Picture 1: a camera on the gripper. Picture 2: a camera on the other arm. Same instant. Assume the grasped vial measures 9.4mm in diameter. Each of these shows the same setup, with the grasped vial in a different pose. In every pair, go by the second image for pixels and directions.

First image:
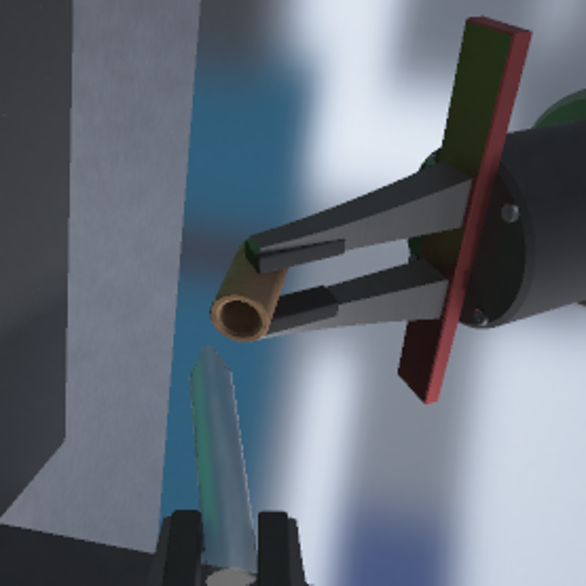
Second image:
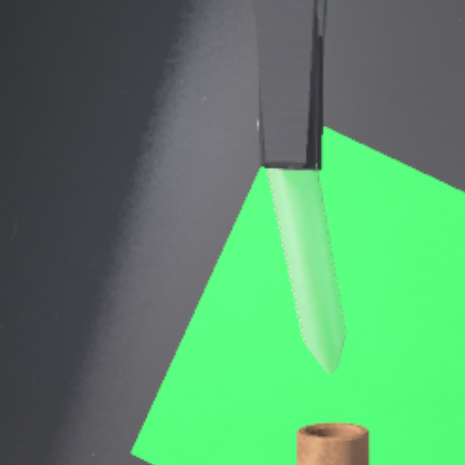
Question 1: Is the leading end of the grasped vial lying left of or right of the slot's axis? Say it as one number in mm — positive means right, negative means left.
-0.3
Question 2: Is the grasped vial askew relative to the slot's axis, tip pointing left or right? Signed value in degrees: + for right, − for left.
+9.8
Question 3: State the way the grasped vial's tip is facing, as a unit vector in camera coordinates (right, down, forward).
[0.16, 0.92, 0.35]
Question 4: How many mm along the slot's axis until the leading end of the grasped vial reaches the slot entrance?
11.7 mm

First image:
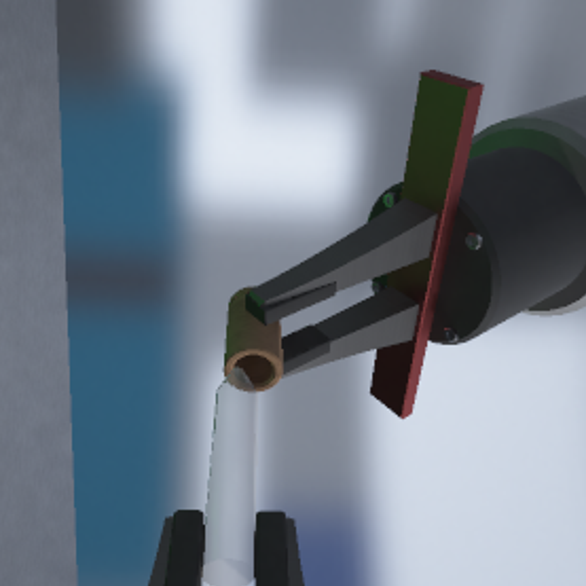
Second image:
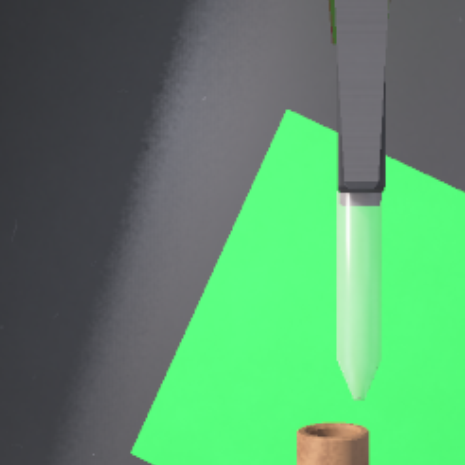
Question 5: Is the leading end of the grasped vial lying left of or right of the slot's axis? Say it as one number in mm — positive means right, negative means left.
+5.5
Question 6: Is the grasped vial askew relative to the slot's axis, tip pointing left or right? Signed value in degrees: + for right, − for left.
0.0
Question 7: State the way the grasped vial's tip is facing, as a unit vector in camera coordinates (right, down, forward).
[0.00, 1.00, 0.00]
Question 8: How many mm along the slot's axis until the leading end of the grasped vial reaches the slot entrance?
5.7 mm

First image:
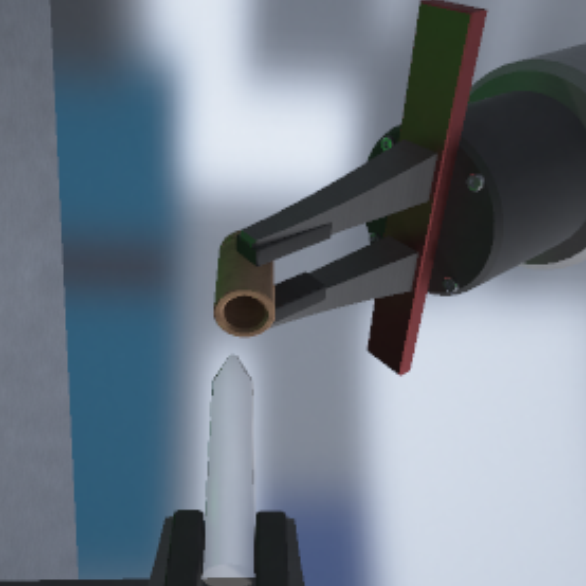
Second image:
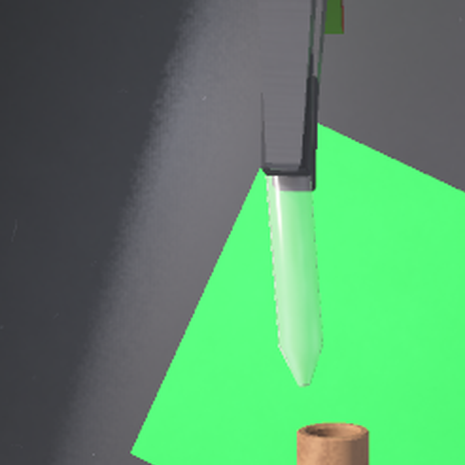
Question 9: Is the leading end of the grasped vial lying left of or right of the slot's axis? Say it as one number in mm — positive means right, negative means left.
-5.9
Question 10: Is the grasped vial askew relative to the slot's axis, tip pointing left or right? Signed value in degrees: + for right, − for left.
+4.3
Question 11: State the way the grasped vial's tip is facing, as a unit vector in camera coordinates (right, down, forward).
[0.07, 1.00, 0.02]
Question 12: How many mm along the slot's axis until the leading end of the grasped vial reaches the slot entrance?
8.8 mm

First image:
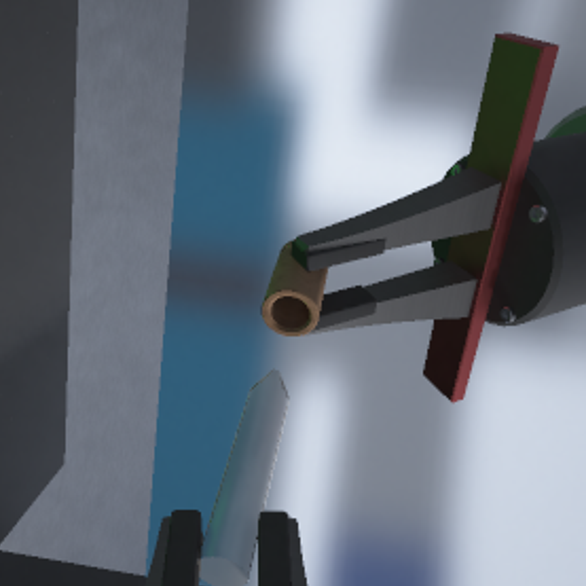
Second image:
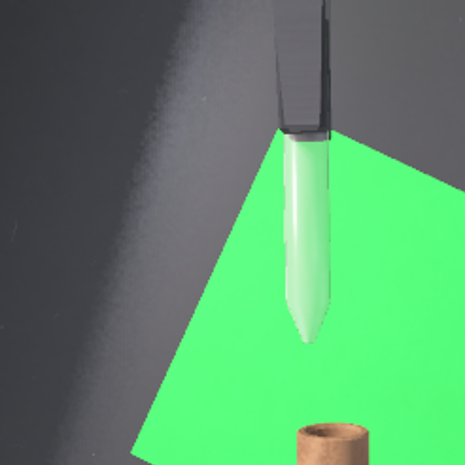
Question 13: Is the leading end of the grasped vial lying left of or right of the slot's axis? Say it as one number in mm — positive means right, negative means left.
-4.9
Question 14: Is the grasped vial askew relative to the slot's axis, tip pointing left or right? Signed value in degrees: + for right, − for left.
+1.0
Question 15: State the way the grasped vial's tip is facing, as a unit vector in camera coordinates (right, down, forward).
[0.02, 1.00, -0.01]
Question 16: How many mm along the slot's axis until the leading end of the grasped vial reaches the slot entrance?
17.9 mm
